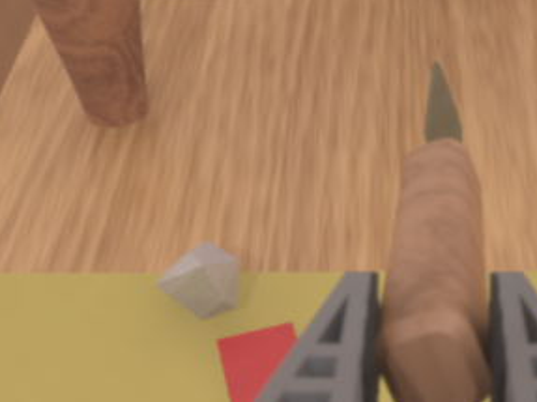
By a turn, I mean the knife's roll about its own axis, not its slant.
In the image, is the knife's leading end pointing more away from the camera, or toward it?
away
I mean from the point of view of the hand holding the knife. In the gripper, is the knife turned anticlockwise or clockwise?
anticlockwise
